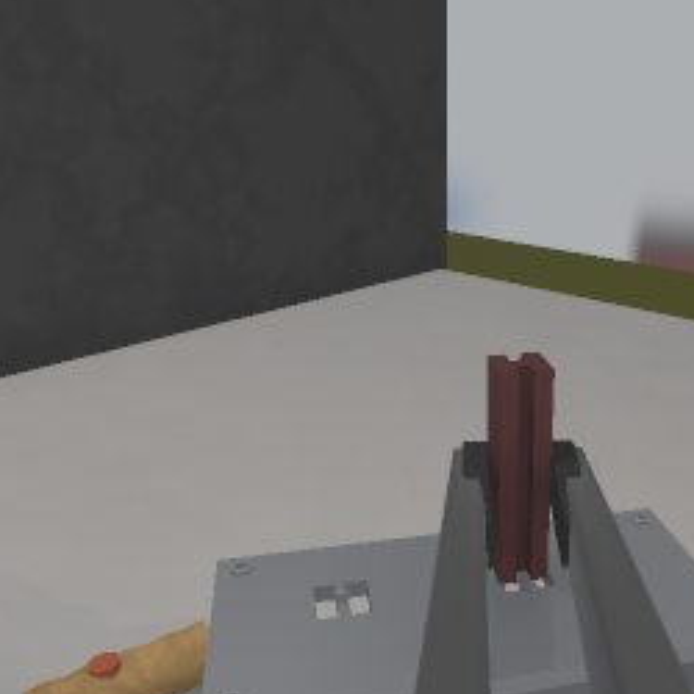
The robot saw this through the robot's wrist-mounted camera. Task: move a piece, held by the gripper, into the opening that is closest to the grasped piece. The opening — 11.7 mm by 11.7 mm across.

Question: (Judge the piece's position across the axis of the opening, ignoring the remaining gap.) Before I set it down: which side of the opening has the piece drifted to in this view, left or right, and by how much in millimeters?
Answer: Left, 1.6 millimeters
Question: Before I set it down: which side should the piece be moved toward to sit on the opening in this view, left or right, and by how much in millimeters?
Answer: Right, 1.6 millimeters
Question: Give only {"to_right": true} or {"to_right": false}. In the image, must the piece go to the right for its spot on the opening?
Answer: {"to_right": true}
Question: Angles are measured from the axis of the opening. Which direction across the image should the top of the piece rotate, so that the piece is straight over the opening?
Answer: Right
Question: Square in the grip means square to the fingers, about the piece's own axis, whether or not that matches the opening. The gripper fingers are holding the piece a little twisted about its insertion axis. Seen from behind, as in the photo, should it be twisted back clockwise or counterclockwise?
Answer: Clockwise
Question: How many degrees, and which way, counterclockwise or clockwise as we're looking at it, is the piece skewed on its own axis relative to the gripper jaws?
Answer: 11 degrees counterclockwise
